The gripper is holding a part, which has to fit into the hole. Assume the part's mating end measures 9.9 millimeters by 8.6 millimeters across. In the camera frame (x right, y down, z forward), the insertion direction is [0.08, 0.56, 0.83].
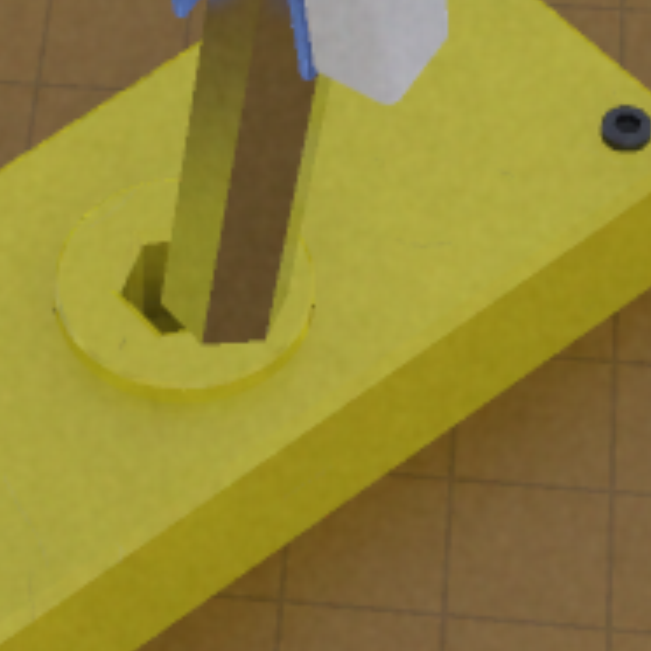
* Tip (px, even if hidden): (223, 304)
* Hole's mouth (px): (183, 278)
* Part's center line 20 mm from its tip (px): (254, 130)
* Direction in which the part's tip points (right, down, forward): [-0.02, 0.61, 0.79]
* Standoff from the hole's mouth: 14.5 mm
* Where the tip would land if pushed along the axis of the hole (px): (221, 407)

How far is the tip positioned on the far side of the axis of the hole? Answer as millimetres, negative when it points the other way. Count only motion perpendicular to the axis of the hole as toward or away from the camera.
-12.9

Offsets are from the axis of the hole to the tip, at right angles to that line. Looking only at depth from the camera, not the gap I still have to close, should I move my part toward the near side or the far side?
Toward the far side.

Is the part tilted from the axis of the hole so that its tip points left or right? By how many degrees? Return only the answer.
5.7° left

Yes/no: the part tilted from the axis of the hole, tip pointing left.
Yes

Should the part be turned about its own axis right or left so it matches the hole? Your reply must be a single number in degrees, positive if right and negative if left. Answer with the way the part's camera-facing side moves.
0.7

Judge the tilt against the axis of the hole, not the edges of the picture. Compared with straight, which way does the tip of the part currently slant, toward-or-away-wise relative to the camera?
Toward the camera
